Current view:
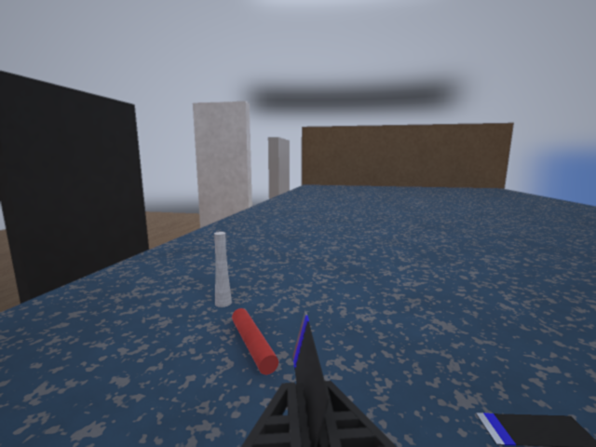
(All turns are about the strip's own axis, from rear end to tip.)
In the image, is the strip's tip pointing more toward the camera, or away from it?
away
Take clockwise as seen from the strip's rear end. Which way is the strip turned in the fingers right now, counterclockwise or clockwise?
clockwise
